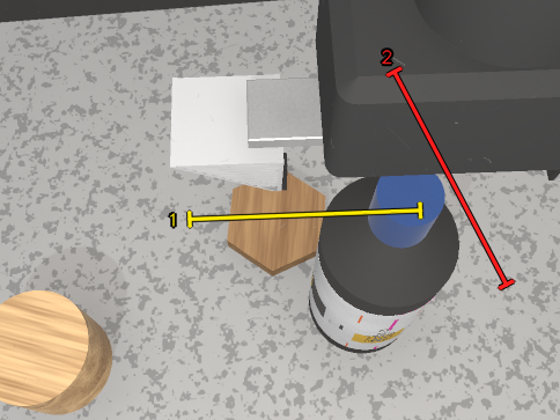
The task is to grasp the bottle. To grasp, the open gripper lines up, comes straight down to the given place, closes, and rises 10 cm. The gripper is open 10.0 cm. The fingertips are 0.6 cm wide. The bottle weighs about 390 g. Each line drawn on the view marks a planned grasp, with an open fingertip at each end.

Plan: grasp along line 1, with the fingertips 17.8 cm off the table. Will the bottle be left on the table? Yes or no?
Yes
